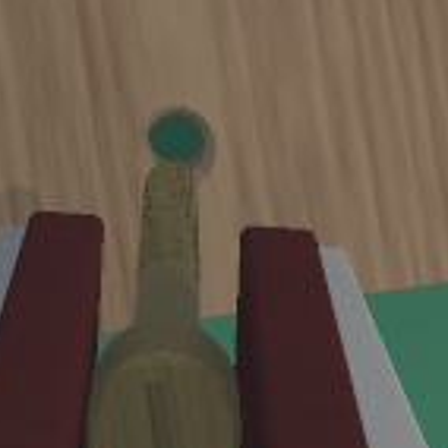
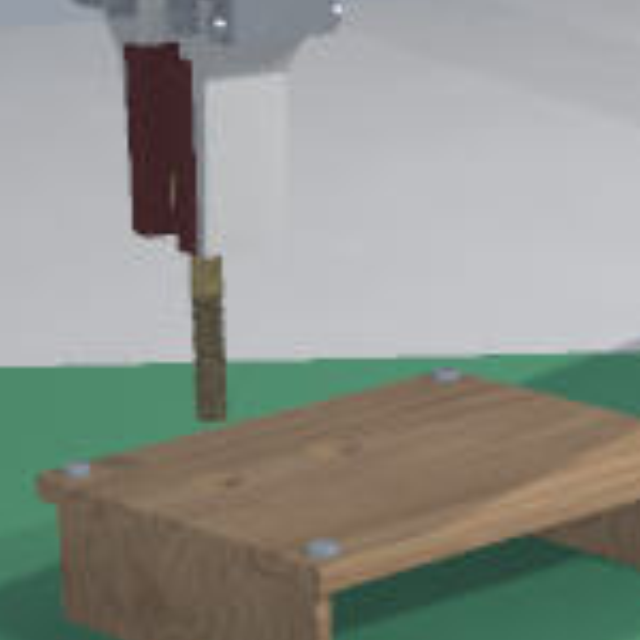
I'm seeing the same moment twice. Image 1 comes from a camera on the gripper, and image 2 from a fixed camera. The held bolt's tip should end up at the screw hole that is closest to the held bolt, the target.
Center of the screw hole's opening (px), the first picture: (175, 148)
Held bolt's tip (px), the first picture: (170, 186)
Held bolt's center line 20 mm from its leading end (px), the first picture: (168, 274)
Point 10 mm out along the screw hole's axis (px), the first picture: (175, 181)
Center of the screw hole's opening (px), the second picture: (215, 480)
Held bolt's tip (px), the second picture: (211, 419)
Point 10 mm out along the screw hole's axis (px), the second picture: (213, 426)
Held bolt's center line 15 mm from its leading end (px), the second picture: (208, 337)
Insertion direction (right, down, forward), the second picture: [0.04, 0.94, 0.34]
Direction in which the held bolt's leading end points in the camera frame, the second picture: [0.04, 0.94, 0.34]
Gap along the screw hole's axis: 11.3 mm
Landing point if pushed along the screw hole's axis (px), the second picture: (214, 479)
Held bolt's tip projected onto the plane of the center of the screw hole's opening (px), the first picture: (172, 148)
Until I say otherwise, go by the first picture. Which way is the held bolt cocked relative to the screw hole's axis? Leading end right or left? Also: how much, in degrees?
0 degrees
